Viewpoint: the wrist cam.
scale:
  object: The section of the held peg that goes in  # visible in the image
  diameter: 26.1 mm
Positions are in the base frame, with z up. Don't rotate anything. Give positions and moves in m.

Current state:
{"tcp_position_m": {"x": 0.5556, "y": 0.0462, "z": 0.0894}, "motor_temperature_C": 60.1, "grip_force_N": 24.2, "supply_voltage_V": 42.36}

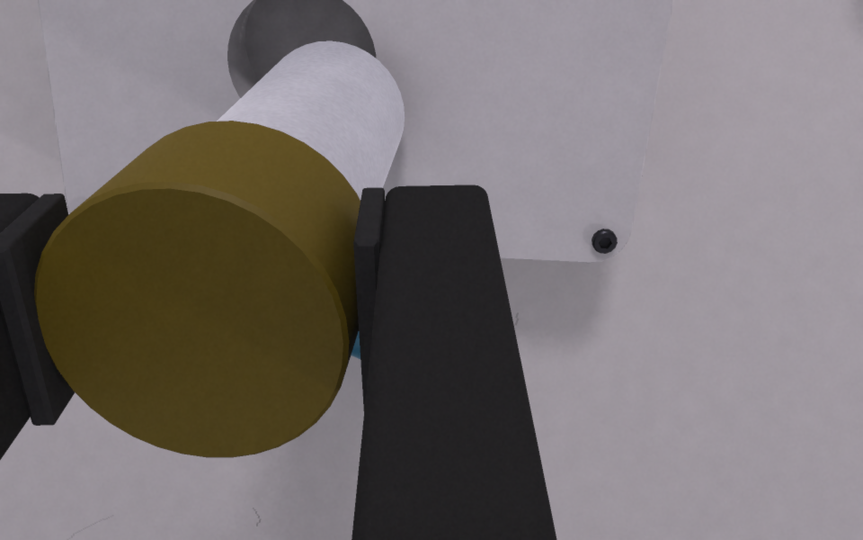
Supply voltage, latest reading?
42.36 V

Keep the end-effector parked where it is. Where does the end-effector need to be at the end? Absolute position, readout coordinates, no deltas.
{"x": 0.5556, "y": 0.0462, "z": 0.0894}
